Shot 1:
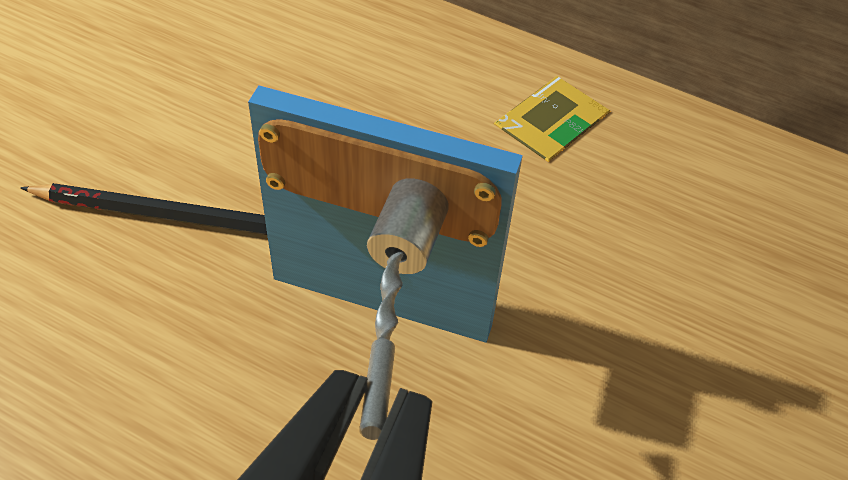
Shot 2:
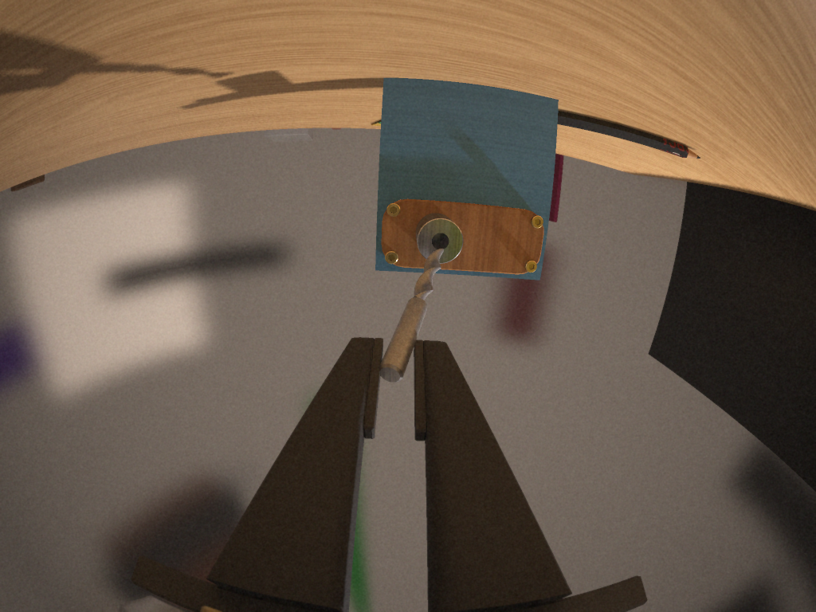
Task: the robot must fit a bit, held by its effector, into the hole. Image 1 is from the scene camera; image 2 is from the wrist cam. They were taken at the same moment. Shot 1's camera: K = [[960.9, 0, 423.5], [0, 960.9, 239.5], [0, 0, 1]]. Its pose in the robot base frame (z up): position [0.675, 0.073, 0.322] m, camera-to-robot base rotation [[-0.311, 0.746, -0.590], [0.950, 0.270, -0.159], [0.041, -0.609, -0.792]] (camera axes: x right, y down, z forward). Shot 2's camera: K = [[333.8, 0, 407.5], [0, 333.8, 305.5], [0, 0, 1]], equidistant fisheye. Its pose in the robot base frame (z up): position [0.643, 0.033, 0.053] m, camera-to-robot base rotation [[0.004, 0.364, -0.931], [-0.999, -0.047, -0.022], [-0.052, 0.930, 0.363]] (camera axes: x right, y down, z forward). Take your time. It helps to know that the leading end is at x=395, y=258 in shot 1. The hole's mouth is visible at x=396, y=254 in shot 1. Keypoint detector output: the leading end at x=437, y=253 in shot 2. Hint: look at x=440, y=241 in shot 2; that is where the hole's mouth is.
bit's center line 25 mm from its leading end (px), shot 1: x=387, y=312
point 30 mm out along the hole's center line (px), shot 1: x=363, y=330
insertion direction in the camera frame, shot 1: [0.31, -0.75, 0.59]
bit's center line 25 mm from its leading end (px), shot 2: x=426, y=283
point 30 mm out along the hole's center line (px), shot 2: x=448, y=257
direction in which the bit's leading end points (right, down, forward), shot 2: [0.24, -0.56, 0.79]
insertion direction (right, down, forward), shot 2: [0.00, -0.36, 0.93]
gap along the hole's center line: 4.5 mm
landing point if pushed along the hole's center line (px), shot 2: x=436, y=251
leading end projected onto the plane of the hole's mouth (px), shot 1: x=399, y=247
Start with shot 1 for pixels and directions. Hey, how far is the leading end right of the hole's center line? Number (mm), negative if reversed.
+0.2
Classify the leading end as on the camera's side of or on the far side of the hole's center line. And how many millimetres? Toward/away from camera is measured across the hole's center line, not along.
4.5 mm to the camera's side
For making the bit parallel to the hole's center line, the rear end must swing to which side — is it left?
yes
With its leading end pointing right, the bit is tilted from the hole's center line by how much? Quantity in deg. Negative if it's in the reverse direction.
-10
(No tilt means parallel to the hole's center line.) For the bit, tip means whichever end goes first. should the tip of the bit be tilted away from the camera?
no
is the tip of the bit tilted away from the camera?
yes
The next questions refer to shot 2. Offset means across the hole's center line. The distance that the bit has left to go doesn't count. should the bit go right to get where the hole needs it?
yes
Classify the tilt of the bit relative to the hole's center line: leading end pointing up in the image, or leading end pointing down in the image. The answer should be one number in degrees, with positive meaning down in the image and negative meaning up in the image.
-14
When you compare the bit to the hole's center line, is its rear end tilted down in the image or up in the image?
down
